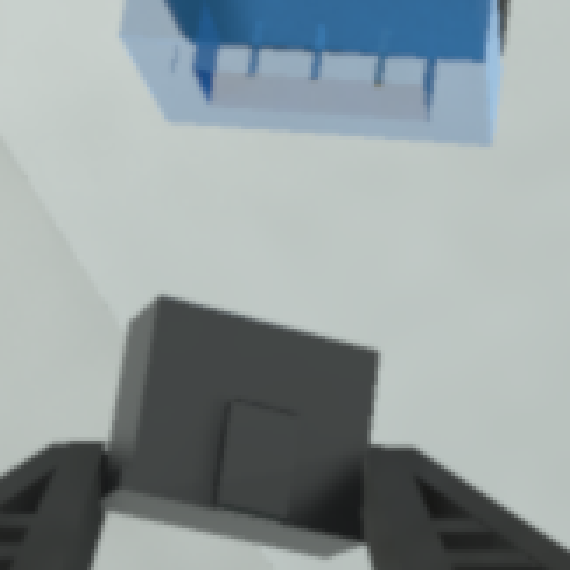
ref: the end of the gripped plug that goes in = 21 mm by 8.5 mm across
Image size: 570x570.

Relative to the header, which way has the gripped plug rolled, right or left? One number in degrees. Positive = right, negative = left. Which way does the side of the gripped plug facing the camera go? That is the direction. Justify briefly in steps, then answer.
Across its leading end, its midline runs from [143, 306] to [360, 361]
Matched to the header, that would run from [140, 325] to [371, 342]
So it's rolled about 30° right
=> +30
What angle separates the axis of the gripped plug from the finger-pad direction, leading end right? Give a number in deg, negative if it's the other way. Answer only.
+7
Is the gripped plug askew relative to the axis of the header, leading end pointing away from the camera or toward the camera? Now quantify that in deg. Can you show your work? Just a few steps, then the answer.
If it were straight, the gripped plug would be seen about 76° from end-on
It's seen about 71° from end-on
Its tail end leans 76 - 71 = 5° toward the camera, so its leading end points away from the camera
=> away, 5°
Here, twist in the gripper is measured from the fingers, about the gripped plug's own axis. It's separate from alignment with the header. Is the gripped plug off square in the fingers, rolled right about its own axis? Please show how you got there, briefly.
Across its leading end, its midline runs from [143, 306] to [360, 361]
Square in the fingers, that would run from [138, 319] to [371, 349]
So it's rolled about 21° right
=> yes
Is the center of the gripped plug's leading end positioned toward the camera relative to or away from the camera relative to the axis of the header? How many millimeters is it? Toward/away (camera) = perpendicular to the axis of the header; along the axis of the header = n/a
toward, 1.7 mm
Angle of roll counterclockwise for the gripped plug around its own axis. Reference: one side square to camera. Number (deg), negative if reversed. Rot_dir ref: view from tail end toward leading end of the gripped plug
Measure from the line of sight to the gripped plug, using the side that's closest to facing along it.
-19
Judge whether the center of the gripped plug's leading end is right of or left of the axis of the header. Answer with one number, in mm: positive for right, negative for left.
-2.0
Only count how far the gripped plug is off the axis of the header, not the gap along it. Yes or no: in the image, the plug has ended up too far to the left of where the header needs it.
Yes
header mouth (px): [311, 96]
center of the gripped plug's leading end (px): [254, 334]
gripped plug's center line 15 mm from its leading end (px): [231, 496]
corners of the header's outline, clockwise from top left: [192, 69], [422, 85], [429, 121], [209, 106]
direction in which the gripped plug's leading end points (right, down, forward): [0.14, -0.94, 0.32]
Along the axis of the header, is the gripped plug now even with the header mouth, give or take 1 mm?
no
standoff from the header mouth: 23.9 mm
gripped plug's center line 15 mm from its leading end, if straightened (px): [229, 499]
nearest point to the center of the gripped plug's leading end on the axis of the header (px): [275, 341]
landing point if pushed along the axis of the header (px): [291, 86]
